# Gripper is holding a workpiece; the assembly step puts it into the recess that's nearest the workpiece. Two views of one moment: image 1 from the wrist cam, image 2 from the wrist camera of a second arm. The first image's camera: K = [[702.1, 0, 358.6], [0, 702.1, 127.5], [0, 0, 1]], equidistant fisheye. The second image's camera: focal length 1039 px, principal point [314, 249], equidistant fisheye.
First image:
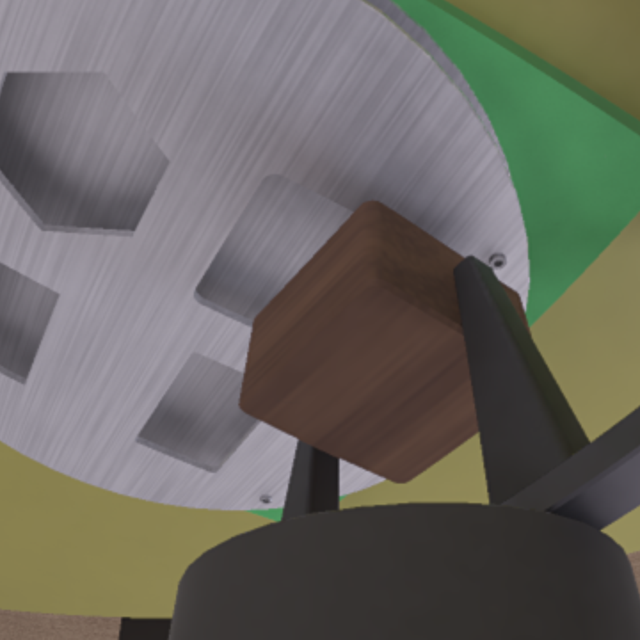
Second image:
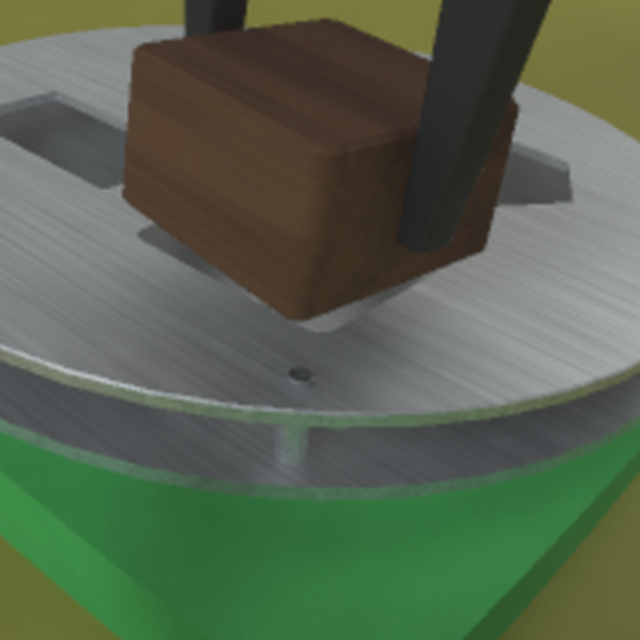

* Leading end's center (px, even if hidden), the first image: [385, 311]
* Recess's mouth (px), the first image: [310, 279]
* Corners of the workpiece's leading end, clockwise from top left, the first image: [370, 197], [520, 295], [397, 399], [253, 322]
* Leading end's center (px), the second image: [304, 225]
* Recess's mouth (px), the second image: [303, 243]
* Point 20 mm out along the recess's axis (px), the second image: [315, 145]
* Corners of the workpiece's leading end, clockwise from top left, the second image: [122, 199], [310, 152], [484, 251], [295, 325]
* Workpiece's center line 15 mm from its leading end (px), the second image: [317, 143]
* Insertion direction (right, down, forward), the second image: [-0.11, 0.88, 0.45]
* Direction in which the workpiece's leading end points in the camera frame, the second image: [-0.14, 0.87, 0.48]
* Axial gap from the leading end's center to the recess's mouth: 12.7 mm
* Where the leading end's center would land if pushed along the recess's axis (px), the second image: [296, 291]
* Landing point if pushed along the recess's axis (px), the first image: [385, 275]
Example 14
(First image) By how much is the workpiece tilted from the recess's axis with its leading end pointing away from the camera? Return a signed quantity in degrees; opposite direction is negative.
+2
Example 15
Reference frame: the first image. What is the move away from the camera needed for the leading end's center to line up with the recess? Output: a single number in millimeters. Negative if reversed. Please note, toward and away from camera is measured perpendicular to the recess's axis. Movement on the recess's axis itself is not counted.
+2.6
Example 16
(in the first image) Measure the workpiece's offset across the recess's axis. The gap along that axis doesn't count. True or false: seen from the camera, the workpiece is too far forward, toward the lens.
True
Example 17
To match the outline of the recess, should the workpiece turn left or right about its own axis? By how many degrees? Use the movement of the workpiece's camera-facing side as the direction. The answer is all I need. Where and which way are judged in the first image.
7° left
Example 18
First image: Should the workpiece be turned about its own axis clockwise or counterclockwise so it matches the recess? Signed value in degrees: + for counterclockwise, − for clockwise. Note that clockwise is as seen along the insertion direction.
+7
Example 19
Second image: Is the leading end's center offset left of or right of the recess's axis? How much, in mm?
0.3 mm left
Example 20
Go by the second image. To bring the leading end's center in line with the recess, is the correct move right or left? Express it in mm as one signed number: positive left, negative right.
-0.3
